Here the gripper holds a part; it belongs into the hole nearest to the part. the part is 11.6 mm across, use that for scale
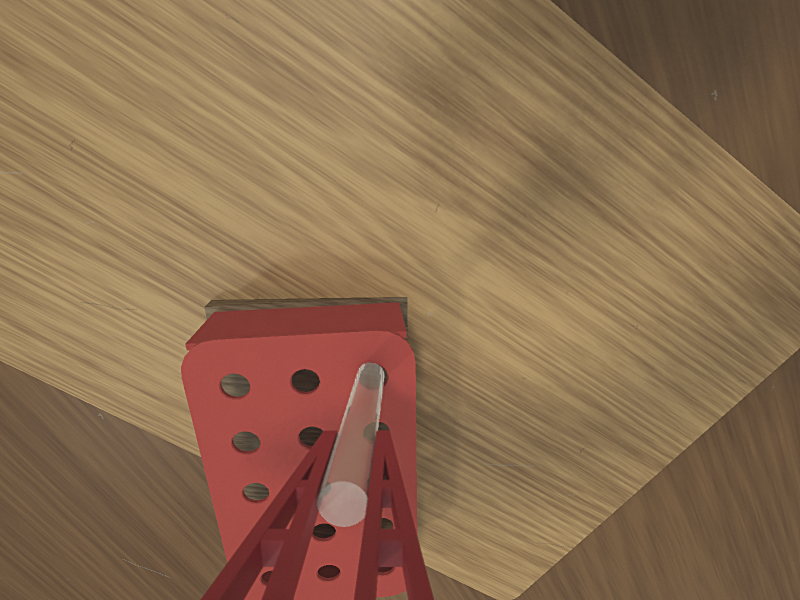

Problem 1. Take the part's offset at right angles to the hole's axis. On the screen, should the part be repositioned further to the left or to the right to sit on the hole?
It should be repositioned further to the right.
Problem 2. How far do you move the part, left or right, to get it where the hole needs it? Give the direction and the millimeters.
1.1 mm right
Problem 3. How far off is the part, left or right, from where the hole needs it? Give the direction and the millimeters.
1.1 mm left
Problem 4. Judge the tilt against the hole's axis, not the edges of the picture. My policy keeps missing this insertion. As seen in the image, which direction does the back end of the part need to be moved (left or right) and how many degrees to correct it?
Right, 5.1 degrees
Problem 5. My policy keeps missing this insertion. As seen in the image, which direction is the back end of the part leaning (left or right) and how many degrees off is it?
Left, 5.1 degrees
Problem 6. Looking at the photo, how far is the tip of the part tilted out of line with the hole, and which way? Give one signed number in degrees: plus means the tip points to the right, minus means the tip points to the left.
5.1°
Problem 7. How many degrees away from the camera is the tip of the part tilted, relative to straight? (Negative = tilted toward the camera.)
9.9°
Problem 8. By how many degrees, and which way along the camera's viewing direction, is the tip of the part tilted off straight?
9.9° away from the camera
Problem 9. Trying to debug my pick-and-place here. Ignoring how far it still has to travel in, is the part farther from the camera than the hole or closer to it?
Closer
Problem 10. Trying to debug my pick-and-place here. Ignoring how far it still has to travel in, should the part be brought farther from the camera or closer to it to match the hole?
Farther
